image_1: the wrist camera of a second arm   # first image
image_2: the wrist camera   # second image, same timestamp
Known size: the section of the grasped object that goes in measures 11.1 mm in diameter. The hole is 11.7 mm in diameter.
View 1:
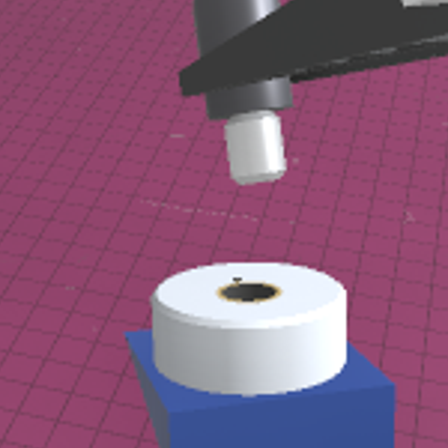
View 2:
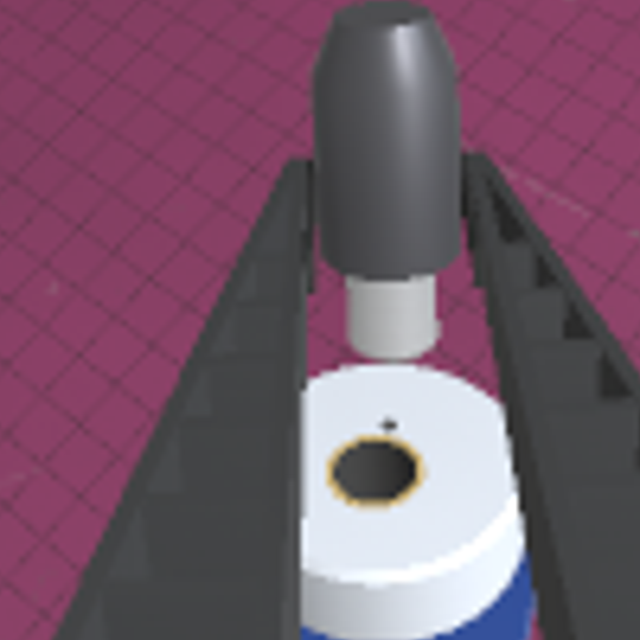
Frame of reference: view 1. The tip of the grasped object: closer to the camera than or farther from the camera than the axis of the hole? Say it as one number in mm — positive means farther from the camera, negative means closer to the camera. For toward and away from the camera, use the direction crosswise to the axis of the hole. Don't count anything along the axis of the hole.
2
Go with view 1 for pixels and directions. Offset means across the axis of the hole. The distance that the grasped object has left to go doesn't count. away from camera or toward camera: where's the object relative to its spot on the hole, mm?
away from camera, 2 mm
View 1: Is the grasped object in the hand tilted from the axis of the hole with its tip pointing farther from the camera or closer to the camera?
Closer
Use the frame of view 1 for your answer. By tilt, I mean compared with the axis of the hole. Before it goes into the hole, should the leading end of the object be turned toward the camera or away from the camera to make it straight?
away
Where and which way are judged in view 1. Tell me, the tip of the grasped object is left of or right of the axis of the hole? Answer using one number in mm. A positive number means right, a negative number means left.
3
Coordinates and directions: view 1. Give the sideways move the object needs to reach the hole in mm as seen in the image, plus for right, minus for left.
-3 mm
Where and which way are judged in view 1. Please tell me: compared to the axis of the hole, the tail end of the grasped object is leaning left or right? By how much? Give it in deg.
Left, 6.9°
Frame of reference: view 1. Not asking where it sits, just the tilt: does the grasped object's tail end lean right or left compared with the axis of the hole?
Left
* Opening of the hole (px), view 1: (248,292)
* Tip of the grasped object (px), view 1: (259,182)
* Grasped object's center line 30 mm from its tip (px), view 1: (239,34)
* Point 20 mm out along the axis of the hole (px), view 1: (247,199)
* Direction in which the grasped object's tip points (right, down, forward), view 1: [0.15, 0.99, 0.09]
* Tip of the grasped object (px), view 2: (393,348)
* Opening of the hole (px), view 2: (375,471)
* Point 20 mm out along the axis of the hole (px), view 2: (368,369)
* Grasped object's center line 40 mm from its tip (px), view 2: (383,47)
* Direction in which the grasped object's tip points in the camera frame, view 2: [0.03, 0.90, 0.44]
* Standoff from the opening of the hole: 23 mm
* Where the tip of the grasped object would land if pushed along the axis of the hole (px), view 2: (399,466)
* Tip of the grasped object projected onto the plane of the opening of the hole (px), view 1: (261,288)
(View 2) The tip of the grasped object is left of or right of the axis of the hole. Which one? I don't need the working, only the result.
Right
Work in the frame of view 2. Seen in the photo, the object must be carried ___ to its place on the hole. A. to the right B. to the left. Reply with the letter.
B
